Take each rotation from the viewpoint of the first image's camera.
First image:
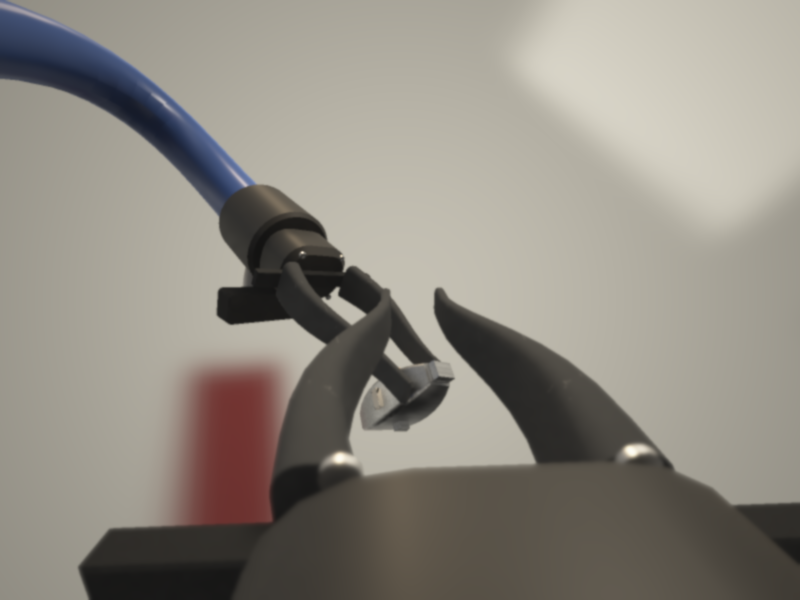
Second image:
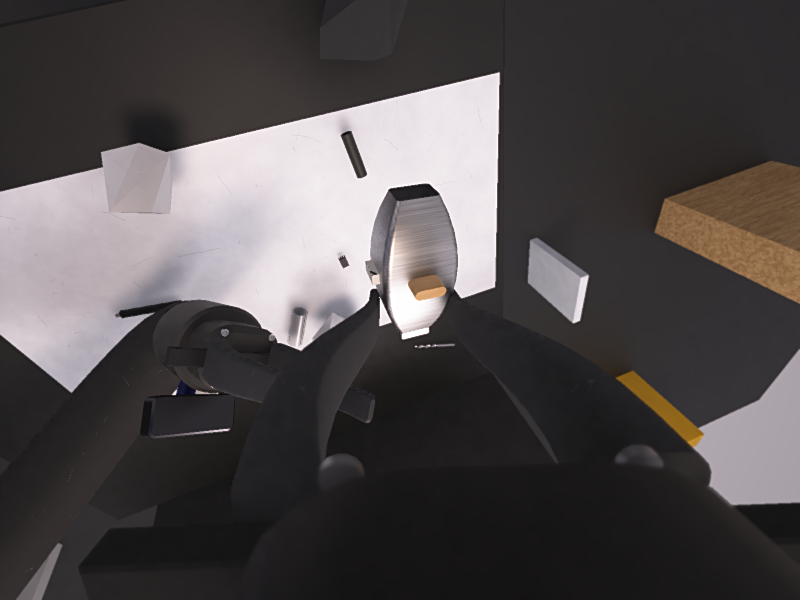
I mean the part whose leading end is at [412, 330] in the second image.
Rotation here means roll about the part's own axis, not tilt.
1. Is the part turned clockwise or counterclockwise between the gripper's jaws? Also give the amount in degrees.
Clockwise, 16.0 deg

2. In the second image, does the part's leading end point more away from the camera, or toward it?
Away
